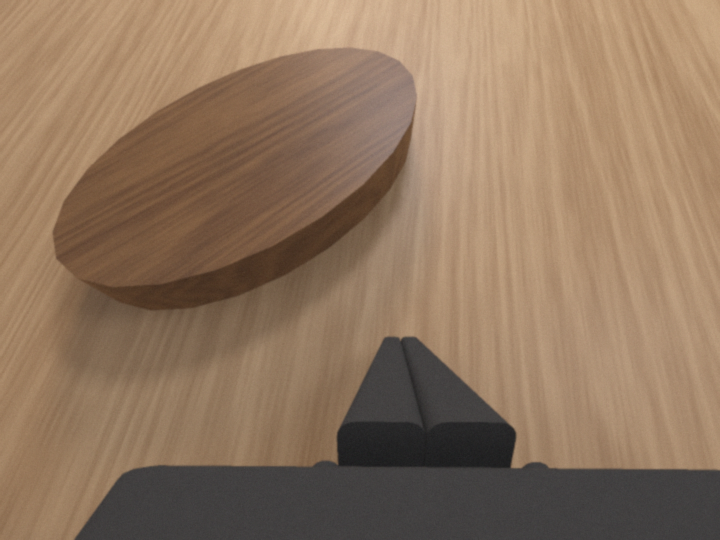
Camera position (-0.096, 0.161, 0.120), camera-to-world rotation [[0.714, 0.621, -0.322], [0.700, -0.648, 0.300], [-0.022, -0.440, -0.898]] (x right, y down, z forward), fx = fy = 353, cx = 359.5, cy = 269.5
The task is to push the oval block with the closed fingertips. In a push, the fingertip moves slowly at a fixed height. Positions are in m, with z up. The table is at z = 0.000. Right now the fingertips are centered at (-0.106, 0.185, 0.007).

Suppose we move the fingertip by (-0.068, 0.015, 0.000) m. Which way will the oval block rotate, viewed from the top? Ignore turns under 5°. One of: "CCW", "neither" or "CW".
neither

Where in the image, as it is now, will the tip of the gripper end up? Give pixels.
(294, 207)

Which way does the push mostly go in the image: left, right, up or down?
up

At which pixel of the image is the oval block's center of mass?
(261, 165)
